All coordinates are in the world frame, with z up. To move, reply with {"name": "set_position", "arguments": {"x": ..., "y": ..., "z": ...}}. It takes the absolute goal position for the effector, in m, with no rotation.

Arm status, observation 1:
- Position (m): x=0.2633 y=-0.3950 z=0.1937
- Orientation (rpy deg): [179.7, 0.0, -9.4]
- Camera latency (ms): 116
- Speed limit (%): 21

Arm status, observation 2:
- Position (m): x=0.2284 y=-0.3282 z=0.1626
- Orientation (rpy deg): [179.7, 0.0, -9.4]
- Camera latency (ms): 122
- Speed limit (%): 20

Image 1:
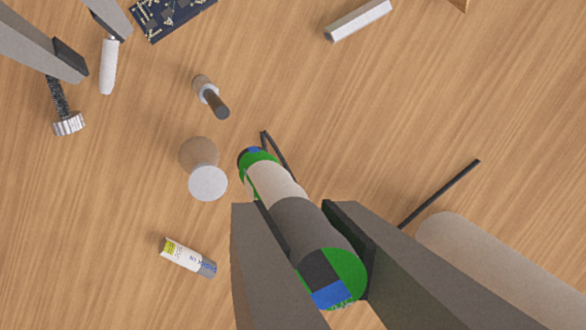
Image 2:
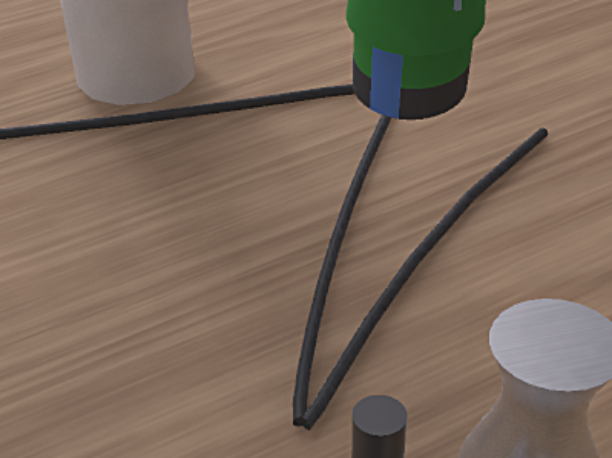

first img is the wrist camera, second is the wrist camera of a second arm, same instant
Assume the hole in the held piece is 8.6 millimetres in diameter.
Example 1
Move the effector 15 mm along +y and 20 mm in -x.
{"name": "set_position", "arguments": {"x": 0.2084, "y": -0.3132, "z": 0.1626}}
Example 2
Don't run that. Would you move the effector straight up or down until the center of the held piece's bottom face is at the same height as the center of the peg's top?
{"name": "set_position", "arguments": {"x": 0.2284, "y": -0.3282, "z": 0.1106}}
